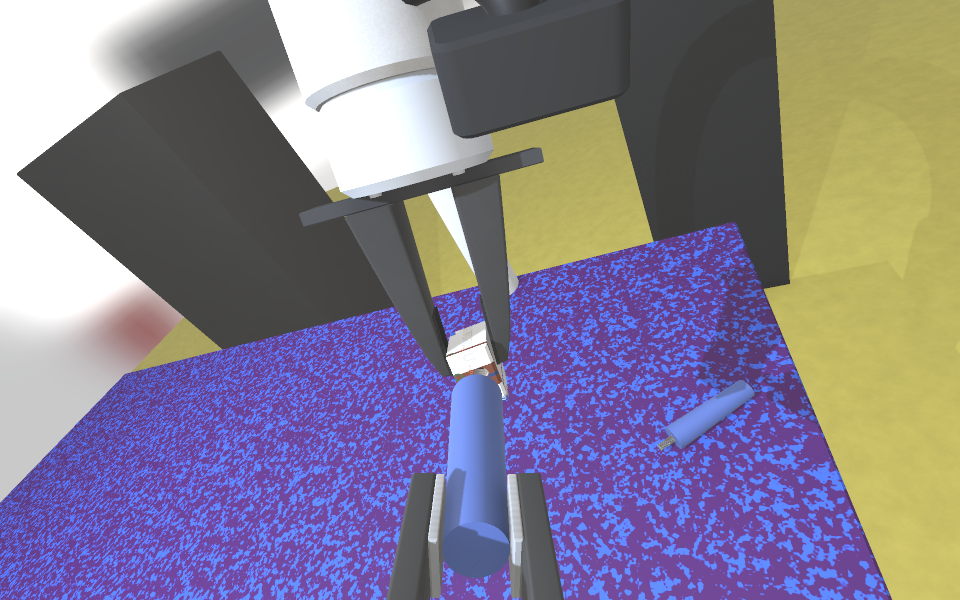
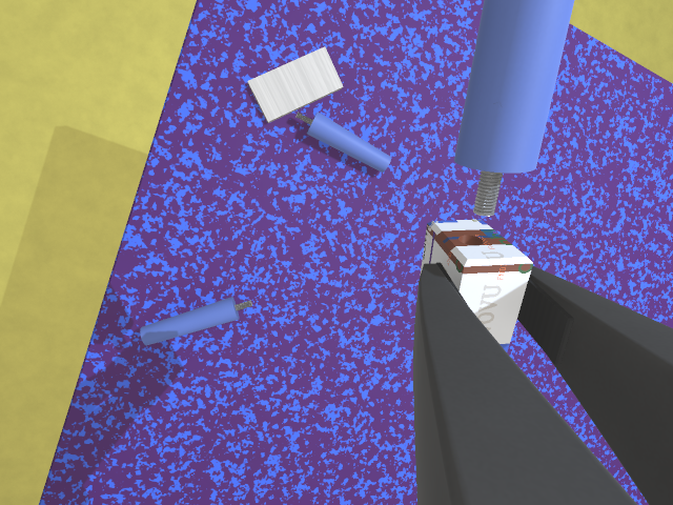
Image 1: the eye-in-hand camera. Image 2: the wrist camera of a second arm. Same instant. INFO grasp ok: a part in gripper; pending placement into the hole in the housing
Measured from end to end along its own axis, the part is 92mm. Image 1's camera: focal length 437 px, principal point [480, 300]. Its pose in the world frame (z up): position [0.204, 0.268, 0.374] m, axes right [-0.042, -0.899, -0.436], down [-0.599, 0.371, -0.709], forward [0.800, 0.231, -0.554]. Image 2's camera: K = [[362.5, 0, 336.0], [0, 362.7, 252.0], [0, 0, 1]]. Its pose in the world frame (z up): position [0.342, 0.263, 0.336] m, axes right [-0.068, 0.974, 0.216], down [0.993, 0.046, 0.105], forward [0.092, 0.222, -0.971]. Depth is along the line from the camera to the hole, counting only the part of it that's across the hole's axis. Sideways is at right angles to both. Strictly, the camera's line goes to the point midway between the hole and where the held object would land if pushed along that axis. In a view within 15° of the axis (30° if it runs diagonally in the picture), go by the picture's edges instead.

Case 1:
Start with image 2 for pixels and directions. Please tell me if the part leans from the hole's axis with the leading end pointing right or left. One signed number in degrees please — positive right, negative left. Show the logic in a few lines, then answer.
Leading end at [483, 212]
30 mm back along its center line: [506, 101]
If it were straight, that would be at [506, 101]
The difference has a component of 0.0 px left
At about 4.3 px/mm, that's 0.0 / 4.3 = 0.0 mm
Its back end leans asin(0.0 / 30) = 0° that way
Answer: 0

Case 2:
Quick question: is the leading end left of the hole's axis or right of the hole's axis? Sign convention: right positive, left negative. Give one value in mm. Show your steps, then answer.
Leading end at [483, 212], hole at [470, 240]
Gap along the axis ≈ 9.2 mm
Pushed straight in, it lands at [477, 241]
Its miss has a component of 6.8 px right
Scale that way ≈ 3.52 px/mm
Offset = 6.8 / 3.52 = 1.9 mm
Answer: 1.9
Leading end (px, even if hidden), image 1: [476, 382]
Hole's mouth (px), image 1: [481, 374]
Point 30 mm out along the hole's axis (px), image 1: [481, 406]
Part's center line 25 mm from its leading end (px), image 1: [476, 410]
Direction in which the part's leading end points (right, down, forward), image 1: [0.00, -0.25, 0.97]
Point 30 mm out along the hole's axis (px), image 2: [491, 138]
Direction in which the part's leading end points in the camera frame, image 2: [-0.01, 0.89, 0.46]
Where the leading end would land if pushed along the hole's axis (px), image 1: [476, 373]
